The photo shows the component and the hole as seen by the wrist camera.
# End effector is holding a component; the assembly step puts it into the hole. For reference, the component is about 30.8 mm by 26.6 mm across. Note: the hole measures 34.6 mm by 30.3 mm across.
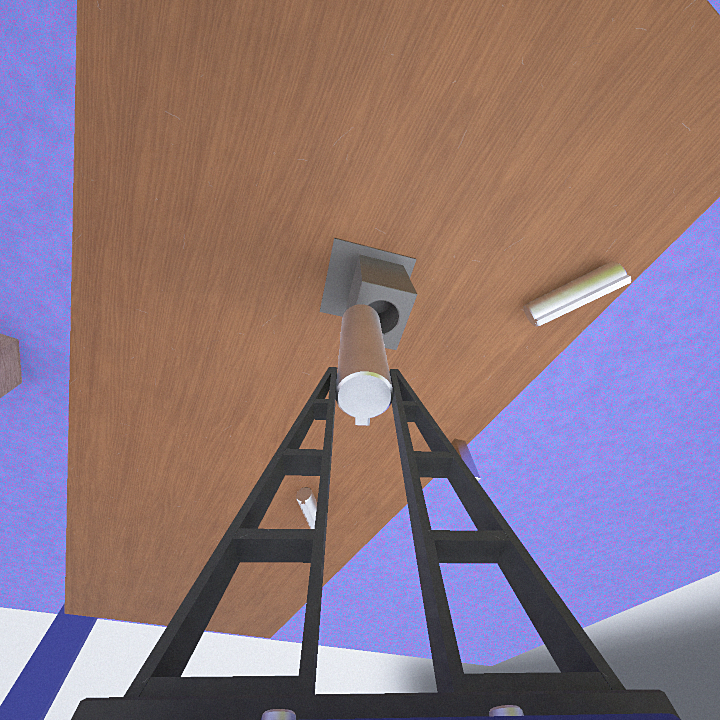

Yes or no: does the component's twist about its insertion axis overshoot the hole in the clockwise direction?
No
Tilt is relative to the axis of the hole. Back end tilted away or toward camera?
toward
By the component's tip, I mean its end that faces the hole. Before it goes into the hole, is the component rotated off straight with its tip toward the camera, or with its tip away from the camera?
It's rotated with its tip away from the camera.
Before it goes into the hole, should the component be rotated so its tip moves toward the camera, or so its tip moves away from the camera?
It should be rotated so its tip moves toward the camera.
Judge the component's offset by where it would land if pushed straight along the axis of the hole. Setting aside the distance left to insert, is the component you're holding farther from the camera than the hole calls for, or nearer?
Nearer
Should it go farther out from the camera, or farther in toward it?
Farther out from the camera, 16.7 mm.
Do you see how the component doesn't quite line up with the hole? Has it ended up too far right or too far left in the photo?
It's ended up too far left.
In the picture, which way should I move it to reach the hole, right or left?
right
